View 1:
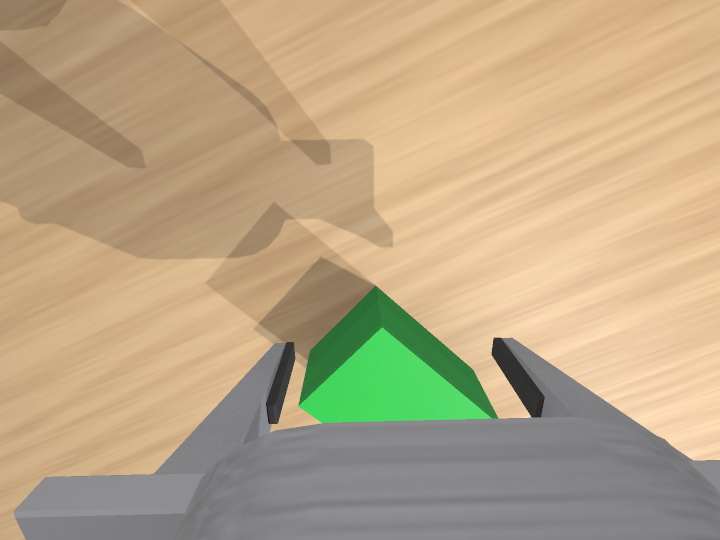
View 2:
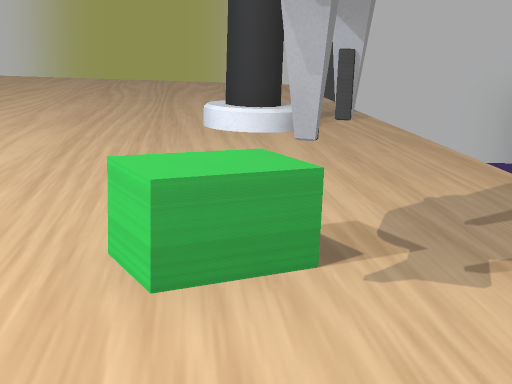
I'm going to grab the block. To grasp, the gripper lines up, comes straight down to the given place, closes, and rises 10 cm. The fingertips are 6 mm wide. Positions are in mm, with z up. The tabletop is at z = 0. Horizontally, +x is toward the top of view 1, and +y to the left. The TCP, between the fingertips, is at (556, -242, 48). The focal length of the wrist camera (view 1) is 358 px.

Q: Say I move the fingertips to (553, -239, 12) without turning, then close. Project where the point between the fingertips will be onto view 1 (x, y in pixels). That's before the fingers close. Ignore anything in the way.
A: (375, 303)

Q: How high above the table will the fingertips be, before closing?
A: 12 mm

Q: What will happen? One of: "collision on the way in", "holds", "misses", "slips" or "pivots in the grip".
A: slips
